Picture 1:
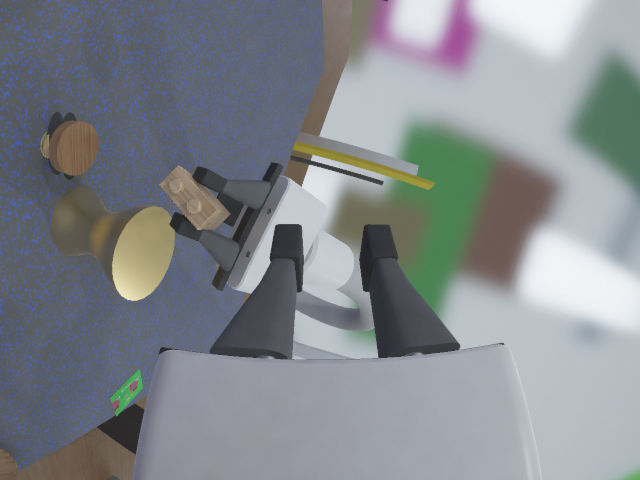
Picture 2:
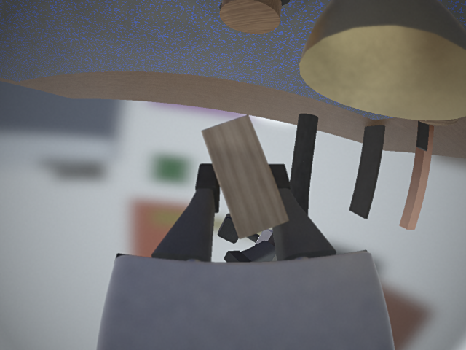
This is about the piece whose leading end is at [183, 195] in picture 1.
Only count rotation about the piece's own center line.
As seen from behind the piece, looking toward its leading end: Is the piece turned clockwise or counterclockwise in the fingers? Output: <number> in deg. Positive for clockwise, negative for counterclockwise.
-19.8

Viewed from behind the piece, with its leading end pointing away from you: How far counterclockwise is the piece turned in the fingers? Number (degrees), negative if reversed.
19.8

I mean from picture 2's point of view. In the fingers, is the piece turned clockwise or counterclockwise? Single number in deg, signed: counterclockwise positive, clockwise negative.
19.8
